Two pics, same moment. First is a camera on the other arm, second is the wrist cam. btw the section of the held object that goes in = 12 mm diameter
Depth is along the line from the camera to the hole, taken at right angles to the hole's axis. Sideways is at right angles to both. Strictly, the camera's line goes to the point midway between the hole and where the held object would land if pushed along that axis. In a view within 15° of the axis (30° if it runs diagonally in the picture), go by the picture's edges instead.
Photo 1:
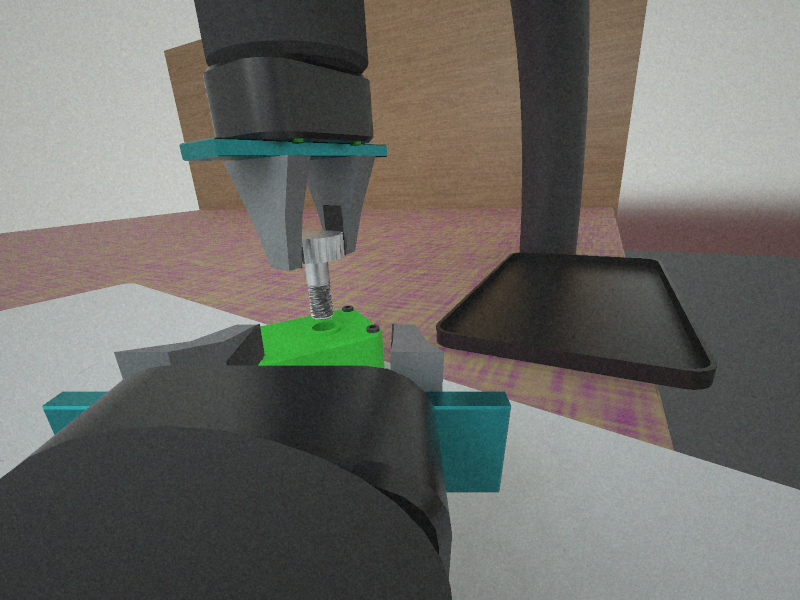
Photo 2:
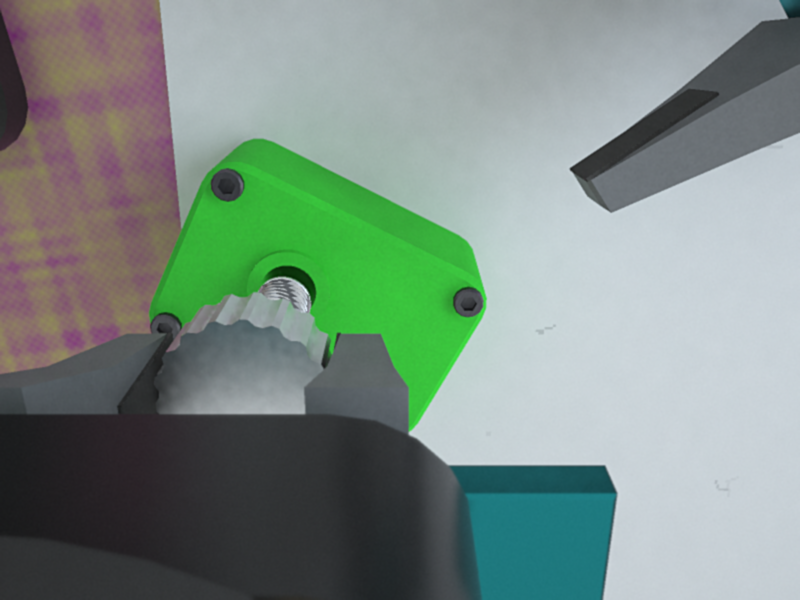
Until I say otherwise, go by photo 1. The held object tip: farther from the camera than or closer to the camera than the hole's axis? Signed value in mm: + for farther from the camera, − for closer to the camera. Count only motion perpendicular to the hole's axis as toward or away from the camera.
0.1
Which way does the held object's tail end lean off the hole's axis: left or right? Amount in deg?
0°
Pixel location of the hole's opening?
[323, 326]
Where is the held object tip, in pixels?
[322, 316]
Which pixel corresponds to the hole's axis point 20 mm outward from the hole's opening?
[319, 290]
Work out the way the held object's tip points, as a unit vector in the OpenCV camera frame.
[0.05, 0.94, 0.34]
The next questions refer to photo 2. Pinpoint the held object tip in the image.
[283, 301]
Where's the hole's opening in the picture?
[288, 291]
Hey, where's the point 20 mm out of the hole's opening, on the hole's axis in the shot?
[273, 328]
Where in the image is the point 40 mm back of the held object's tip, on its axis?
[246, 393]
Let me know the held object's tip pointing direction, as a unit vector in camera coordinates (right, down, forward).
[0.01, -0.38, 0.93]
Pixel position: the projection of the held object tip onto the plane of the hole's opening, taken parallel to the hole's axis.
[287, 291]
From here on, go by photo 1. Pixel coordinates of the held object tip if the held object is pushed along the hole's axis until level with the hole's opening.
[324, 326]
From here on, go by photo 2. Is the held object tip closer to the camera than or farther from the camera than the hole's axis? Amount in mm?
Farther, 0.1 mm
